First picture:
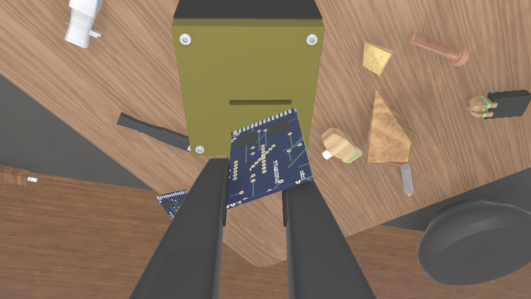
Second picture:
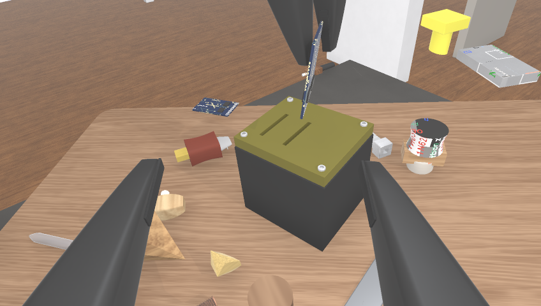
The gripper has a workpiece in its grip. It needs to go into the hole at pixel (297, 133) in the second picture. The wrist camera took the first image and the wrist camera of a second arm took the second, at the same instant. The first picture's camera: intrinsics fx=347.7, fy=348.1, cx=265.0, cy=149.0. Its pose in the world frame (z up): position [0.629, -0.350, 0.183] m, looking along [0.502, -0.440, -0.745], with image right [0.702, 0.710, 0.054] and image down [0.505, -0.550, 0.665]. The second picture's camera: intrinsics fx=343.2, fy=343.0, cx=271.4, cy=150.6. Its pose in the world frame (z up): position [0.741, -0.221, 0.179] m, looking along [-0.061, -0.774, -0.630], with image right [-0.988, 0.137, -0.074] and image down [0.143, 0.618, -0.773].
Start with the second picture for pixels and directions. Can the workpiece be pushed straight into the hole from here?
Not yet. Swing the workpiece's rear end 8.5 deg left and 4.4 deg away from the camera, pivoting on its tip. Roll it 23.9 deg clockwise, as seen from its rear end. Shift the workpiece 6.1 mm left and 4.4 mm away from the camera. Then push it straight in.

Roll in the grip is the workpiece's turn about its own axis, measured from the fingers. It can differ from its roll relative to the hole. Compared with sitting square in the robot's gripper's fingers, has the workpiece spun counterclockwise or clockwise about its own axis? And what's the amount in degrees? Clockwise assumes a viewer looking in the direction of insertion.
counterclockwise, 24.1 deg

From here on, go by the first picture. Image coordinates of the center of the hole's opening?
(260,102)

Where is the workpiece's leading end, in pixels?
(263,120)

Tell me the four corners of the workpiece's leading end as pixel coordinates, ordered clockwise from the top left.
(232,131), (295,107), (296,110), (233,134)

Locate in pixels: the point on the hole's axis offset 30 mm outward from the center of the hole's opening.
(263,139)

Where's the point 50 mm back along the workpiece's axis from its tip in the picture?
(268,191)

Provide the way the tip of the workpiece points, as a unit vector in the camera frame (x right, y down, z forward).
[-0.03, -0.53, 0.84]

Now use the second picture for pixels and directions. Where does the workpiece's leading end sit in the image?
(305,105)

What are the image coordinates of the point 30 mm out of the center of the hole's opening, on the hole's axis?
(296,97)

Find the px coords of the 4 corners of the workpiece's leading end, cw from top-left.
(308,92), (310,93), (302,119), (299,118)

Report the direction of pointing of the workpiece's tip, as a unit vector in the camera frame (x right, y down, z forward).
[-0.07, 0.72, 0.69]

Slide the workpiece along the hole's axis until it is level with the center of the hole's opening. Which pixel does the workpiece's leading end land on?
(306,136)

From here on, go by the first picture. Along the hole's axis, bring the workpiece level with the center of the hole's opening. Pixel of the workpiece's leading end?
(261,89)
